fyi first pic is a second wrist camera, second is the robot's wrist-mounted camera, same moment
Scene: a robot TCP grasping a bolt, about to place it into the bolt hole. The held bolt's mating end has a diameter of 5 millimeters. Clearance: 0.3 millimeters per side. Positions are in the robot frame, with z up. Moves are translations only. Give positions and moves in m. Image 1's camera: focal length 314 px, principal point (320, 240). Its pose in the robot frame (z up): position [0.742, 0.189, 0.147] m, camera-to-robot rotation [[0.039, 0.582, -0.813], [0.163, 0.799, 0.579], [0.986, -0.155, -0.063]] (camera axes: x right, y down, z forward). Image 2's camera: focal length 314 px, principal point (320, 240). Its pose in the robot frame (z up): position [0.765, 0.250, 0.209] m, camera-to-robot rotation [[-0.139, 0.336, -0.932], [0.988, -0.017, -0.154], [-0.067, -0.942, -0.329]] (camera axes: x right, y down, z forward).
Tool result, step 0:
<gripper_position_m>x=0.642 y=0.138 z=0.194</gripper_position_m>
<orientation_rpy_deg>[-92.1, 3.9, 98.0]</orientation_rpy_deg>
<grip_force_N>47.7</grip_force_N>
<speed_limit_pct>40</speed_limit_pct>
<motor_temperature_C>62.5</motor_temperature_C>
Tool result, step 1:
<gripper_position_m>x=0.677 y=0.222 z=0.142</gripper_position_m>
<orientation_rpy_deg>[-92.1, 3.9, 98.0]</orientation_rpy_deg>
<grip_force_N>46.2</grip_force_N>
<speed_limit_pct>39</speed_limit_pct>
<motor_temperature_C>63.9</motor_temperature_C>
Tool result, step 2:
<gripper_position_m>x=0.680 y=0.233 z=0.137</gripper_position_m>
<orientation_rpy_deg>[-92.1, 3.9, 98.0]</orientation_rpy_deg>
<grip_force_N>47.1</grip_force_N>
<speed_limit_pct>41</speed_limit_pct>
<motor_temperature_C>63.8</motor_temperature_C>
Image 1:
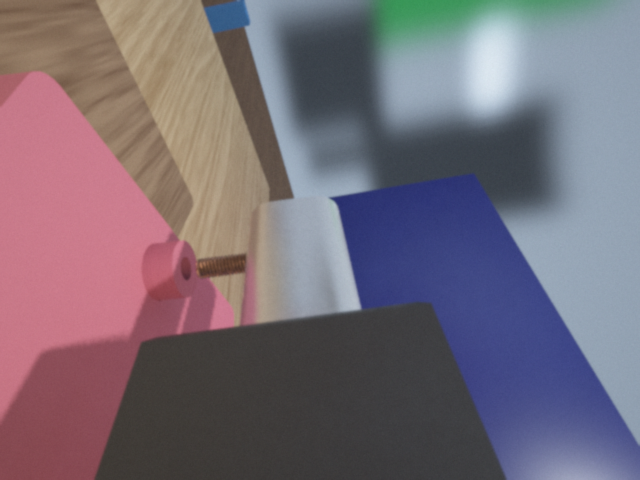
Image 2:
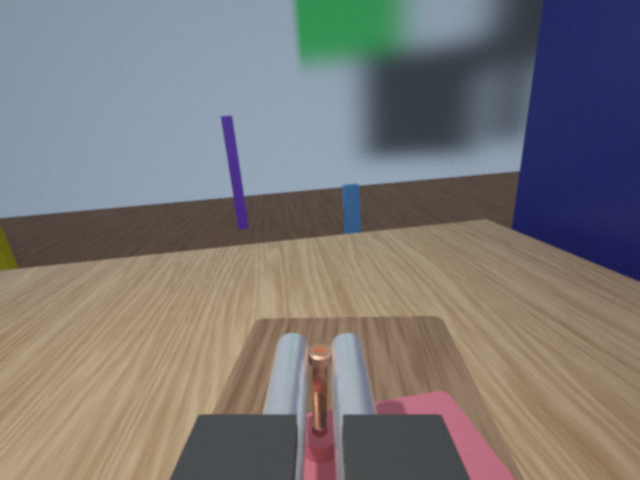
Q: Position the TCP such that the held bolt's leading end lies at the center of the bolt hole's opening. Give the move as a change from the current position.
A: x=0.000 y=0.000 z=-0.003
